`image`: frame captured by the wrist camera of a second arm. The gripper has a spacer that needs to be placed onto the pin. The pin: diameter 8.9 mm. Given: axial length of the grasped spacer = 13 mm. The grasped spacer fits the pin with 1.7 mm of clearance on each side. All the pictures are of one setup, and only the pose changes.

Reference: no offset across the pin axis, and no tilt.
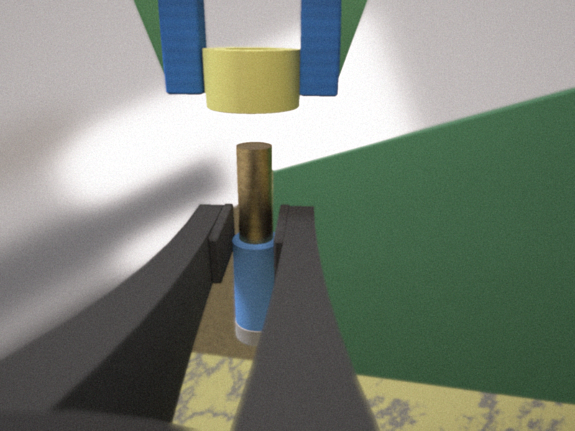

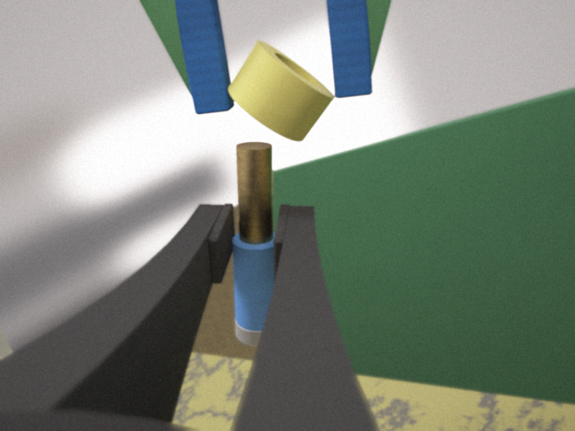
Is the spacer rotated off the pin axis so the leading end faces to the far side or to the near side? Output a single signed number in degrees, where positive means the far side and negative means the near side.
7
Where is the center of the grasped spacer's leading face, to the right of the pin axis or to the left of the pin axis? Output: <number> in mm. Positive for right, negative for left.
3
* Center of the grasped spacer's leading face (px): [266, 114]

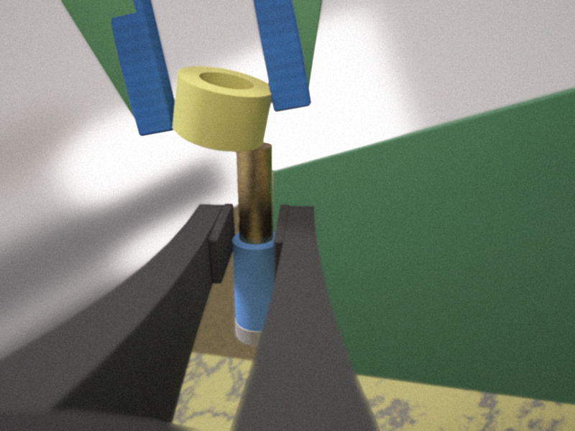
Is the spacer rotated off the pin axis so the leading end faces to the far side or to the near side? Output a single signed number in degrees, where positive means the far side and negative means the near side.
9
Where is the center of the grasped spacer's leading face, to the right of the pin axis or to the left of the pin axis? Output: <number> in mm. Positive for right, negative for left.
-8
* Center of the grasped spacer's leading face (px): [219, 133]

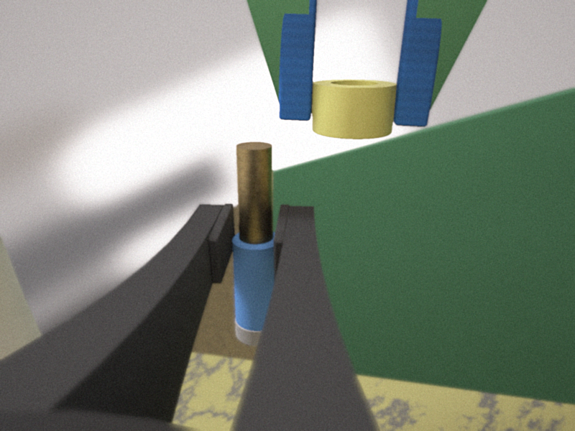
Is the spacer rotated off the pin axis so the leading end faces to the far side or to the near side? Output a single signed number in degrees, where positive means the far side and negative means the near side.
0
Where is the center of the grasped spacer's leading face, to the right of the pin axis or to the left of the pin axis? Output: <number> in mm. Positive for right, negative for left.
25
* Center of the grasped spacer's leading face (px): [351, 131]
